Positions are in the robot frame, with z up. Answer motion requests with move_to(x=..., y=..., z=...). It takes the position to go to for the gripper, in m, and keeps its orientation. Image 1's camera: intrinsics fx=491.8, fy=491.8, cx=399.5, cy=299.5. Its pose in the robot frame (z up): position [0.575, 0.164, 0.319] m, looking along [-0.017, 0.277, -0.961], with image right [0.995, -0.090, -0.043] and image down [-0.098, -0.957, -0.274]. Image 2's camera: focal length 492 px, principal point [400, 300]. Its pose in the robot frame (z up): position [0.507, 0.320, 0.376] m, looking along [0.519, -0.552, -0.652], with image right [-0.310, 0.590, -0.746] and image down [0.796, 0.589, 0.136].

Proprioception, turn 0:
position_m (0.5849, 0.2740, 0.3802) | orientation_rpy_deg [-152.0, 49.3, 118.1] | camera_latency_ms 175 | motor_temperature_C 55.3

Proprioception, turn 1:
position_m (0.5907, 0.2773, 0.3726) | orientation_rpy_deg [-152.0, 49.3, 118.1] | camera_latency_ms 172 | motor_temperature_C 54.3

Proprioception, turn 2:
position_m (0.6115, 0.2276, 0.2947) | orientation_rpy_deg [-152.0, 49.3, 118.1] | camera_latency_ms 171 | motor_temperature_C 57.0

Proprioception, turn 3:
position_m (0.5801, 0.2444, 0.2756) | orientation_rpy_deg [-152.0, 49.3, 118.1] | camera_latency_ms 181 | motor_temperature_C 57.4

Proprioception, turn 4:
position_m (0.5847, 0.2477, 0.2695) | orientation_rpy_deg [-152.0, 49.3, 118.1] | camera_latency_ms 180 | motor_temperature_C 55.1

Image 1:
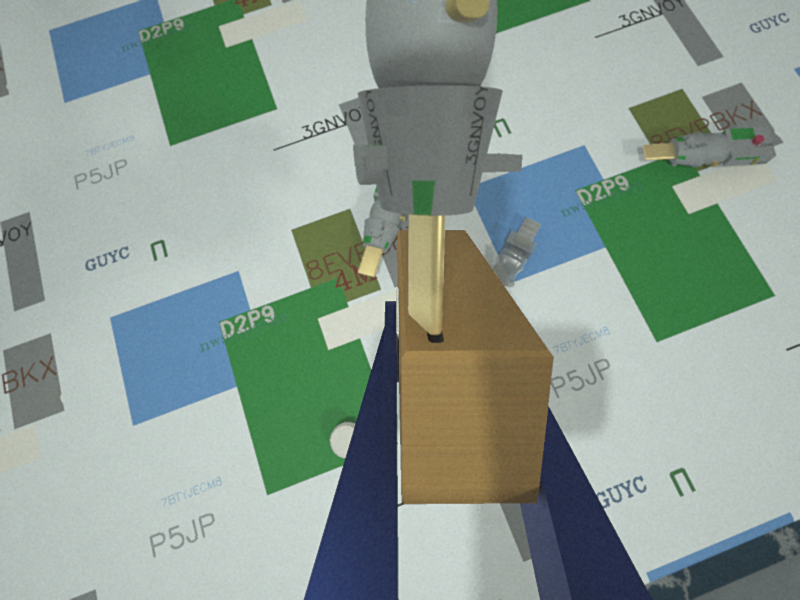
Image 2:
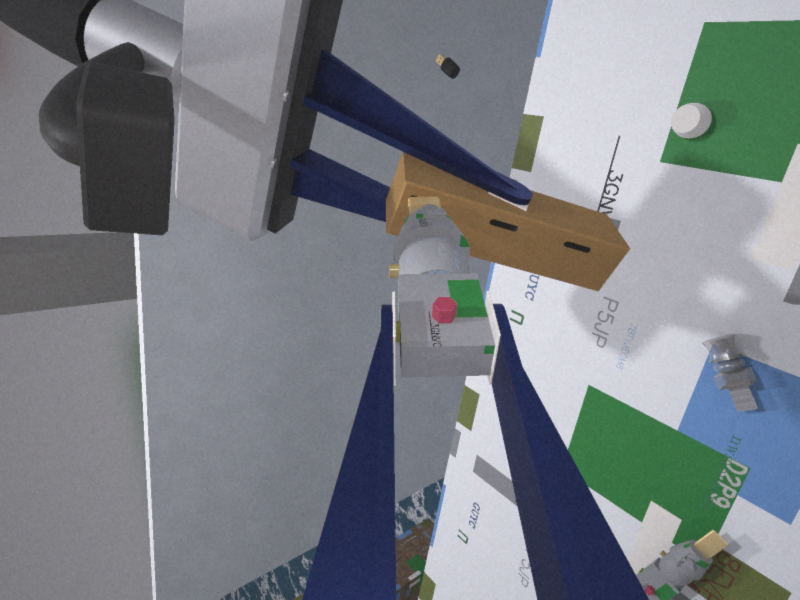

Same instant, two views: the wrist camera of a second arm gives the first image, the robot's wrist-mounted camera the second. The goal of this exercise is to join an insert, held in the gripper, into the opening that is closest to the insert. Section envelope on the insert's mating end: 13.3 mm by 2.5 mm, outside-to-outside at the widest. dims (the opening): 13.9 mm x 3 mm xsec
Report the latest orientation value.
[-152.0, 49.3, 118.1]
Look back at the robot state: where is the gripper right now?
(0.5847, 0.2477, 0.2695)
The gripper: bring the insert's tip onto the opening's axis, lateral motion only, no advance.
move_to(x=0.5867, y=0.2483, z=0.2683)
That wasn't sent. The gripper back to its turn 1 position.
move_to(x=0.5907, y=0.2773, z=0.3726)
